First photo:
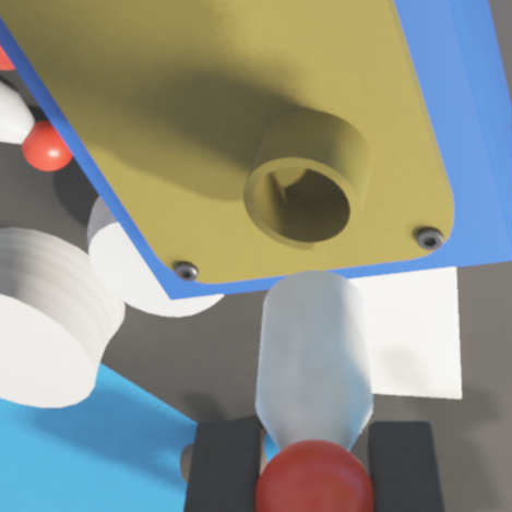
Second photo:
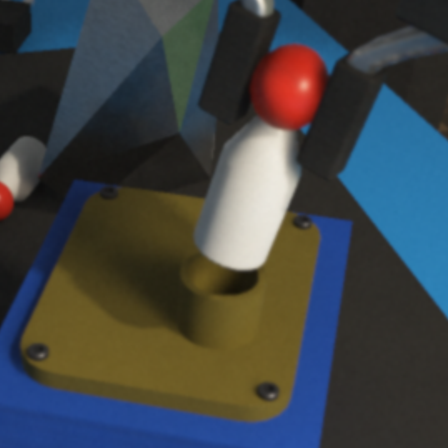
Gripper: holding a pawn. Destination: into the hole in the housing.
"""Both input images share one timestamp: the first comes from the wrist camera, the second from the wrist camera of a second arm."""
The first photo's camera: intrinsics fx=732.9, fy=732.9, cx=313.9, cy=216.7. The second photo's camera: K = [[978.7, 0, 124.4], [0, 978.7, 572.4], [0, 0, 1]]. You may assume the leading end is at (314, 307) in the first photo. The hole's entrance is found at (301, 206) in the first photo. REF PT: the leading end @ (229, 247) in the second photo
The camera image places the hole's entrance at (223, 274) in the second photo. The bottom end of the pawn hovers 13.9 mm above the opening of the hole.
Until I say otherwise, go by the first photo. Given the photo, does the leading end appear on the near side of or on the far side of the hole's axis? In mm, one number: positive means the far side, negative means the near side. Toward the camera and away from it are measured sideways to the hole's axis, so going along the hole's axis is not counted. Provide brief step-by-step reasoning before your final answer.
The first photo: leading end at (314, 307), hole at (301, 206)
The second photo: leading end at (229, 247), hole at (223, 274)
Let g be the gap along the axis, d the offset away from the first photo's camera, and s the offset to the right in the first photo
s ≈ 6.6 mm
In the first photo it looks 15.1 mm out along the axis: 0.67 g + 0.74 d - 0.03 s = 15.1
In the second photo it looks 5.7 mm out along the axis: 0.83 g - 0.45 d - 0.33 s = 5.7
Solving: g = 13.9 mm, d = 8.1 mm
=> 8.1
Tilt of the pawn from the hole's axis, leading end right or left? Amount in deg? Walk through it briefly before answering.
Leading end at (314, 307)
30 mm back along its center line: (314, 465)
If it were straight, that would be at (272, 475)
The difference has a component of 36.8 px right
At about 7.64 px/mm, that's 36.8 / 7.64 = 4.8 mm
Its tail end leans asin(4.8 / 30) = 9° that way, so its leading end points left
=> Left, 9 degrees
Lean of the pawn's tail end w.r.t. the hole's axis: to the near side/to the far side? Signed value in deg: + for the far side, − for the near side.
-8
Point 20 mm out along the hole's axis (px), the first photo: (274, 292)
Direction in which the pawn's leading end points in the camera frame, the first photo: [0.00, -0.58, 0.82]
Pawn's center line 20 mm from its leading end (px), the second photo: (261, 162)
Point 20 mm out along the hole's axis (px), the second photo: (233, 195)
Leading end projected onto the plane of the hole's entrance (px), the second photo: (222, 301)
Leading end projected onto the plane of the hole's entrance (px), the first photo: (329, 249)
